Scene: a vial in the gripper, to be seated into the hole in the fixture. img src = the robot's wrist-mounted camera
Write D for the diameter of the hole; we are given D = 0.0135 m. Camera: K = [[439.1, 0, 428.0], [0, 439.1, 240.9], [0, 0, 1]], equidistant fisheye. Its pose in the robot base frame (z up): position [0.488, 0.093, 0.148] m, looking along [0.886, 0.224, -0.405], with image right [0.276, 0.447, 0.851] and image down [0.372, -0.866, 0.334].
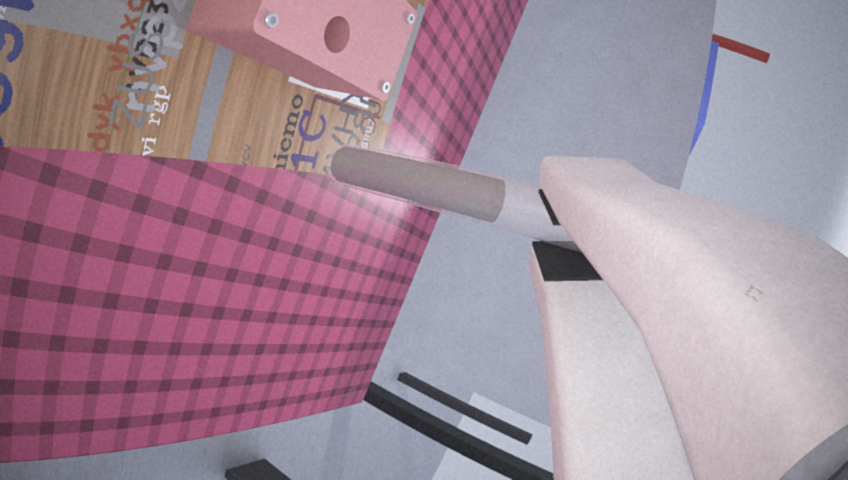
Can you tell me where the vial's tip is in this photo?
(339, 163)
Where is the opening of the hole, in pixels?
(337, 34)
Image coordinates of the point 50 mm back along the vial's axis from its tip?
(506, 203)
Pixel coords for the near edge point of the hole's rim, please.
(324, 30)
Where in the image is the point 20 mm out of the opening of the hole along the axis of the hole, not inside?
(383, 38)
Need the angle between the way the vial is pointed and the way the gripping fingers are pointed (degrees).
59.6°
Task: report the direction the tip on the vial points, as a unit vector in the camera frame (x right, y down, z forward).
[-0.85, -0.27, 0.45]
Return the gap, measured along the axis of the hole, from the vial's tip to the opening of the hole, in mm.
30 mm
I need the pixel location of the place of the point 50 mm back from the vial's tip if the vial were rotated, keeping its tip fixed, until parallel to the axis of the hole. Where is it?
(504, 218)
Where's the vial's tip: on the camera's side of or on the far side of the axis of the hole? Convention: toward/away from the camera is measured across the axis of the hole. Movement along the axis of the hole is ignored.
camera's side
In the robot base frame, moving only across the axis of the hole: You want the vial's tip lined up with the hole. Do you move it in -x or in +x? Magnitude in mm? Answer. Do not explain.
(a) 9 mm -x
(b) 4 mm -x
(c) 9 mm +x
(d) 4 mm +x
b
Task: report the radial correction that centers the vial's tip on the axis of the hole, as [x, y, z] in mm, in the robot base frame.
[-4.1, 44.4, 0.0]
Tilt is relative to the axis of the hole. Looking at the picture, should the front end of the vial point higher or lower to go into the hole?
higher
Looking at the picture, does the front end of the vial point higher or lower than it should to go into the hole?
lower
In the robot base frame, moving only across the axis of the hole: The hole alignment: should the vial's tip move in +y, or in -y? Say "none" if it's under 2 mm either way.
+y
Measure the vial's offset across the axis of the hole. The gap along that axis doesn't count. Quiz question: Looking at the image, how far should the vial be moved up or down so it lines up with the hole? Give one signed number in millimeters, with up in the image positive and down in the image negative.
+40 mm
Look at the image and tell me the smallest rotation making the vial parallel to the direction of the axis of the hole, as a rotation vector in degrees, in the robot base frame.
[3, 3, 0]
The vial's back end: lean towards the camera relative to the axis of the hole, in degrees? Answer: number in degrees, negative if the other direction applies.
+1.3
